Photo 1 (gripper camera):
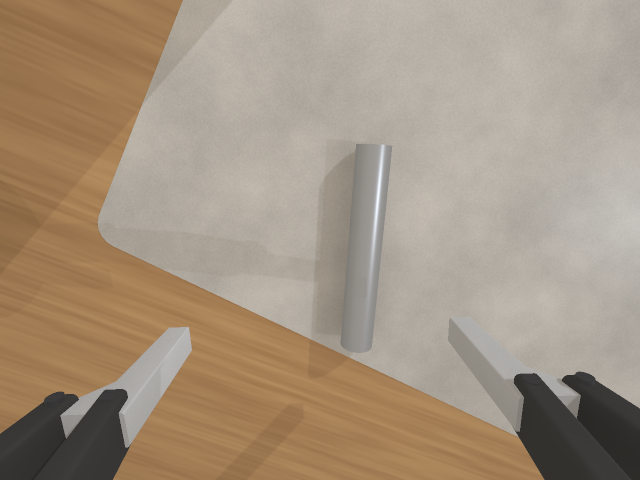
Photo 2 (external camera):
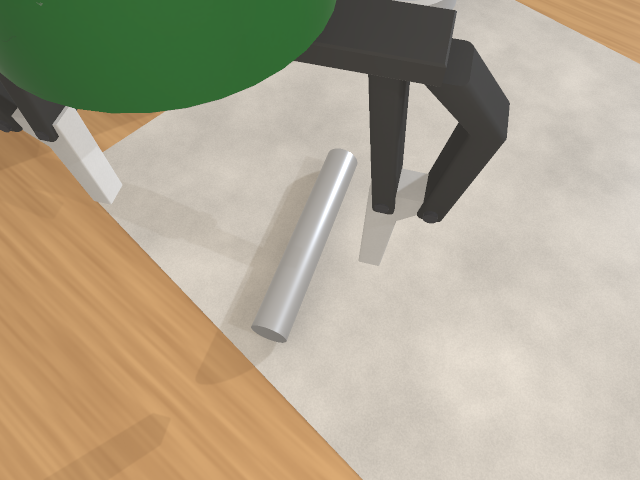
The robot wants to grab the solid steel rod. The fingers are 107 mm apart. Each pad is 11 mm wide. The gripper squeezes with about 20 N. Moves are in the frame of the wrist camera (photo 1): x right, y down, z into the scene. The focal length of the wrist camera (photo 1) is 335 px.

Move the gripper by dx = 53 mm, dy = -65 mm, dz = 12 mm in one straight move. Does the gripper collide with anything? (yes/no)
no
